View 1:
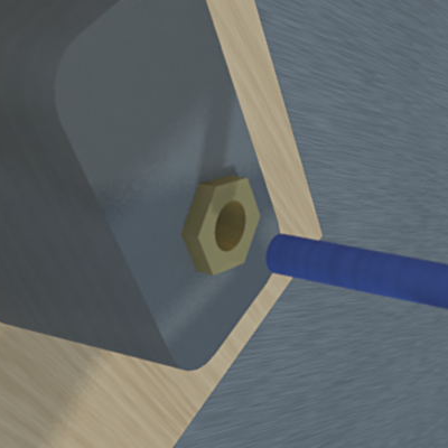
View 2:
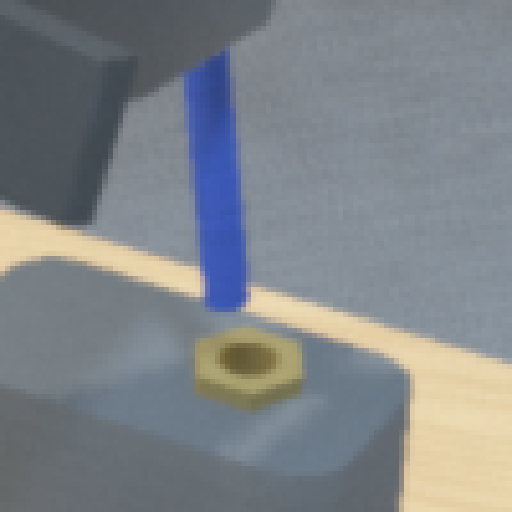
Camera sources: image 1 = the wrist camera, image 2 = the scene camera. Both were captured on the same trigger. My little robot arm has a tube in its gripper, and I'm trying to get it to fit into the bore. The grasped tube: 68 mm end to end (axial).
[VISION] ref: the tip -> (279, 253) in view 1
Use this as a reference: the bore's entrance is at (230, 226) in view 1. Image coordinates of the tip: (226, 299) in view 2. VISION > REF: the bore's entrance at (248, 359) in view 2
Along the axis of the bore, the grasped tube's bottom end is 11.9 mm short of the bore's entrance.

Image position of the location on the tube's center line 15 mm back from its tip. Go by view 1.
(364, 270)

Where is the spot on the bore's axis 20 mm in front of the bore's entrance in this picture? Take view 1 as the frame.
(344, 249)

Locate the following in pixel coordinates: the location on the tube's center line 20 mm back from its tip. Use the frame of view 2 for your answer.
(215, 172)

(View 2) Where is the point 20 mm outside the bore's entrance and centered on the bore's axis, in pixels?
(256, 233)

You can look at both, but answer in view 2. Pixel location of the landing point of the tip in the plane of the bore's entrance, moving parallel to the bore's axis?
(222, 373)

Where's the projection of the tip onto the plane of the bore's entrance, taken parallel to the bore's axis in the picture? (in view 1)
(211, 239)

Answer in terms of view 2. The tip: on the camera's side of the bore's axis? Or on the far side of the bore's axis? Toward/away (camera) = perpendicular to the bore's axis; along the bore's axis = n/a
Camera's side

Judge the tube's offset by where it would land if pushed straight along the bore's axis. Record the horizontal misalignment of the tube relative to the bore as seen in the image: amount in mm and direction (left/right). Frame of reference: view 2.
3 mm left

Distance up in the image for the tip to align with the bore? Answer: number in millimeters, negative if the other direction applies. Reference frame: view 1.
3
